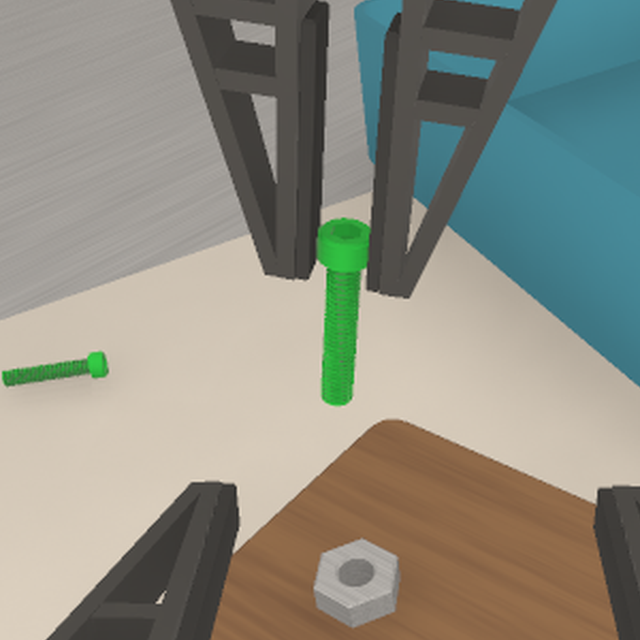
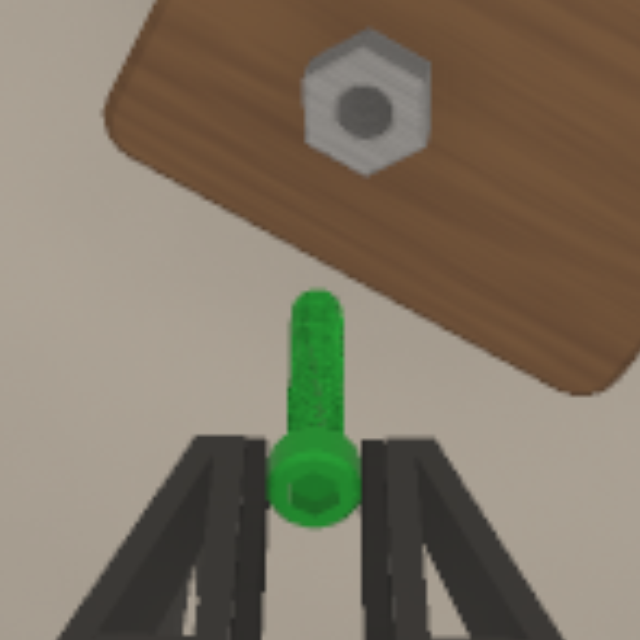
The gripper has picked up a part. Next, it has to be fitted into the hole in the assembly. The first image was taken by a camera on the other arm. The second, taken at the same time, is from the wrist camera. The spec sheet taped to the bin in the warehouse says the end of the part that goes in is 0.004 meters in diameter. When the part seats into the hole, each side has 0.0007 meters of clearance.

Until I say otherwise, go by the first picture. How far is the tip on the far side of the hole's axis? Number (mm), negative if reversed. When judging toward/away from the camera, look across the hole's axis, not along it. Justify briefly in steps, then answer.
The first picture: tip at [336, 396], hole at [355, 570]
The second picture: tip at [317, 310], hole at [363, 114]
Let g be the gap along the axis, d the offset away from the first picture's camera, and s the offset to the right in the first picture
s ≈ 1.0 mm
In the first picture it looks 21.3 mm out along the axis: 0.65 g + 0.76 d = 21.3
In the second picture it looks 15.1 mm out along the axis: 0.44 g - 0.75 d - 0.5 s = 15.1
Solving: g = 33.9 mm, d = -0.9 mm
Answer: -0.9

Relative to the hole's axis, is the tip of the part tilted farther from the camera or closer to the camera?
Farther

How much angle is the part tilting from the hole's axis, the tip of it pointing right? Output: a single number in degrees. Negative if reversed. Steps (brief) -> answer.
Tip at [336, 396]
20 mm back along its center line: [344, 257]
If it were straight, that would be at [315, 257]
The difference has a component of 28.7 px right
At about 9.13 px/mm, that's 28.7 / 9.13 = 3.1 mm
Its rear end leans asin(3.1 / 20) = 9° that way, so its tip points left
Answer: -9
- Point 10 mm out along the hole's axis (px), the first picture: [348, 523]
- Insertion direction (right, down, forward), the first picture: [0.07, 0.75, 0.66]
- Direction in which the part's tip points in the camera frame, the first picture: [-0.09, 0.74, 0.67]
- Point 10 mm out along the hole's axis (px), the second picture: [347, 162]
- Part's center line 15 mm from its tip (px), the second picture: [315, 420]
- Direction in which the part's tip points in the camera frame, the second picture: [0.02, -0.52, 0.85]
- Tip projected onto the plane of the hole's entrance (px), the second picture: [377, 123]
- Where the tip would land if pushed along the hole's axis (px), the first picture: [363, 575]
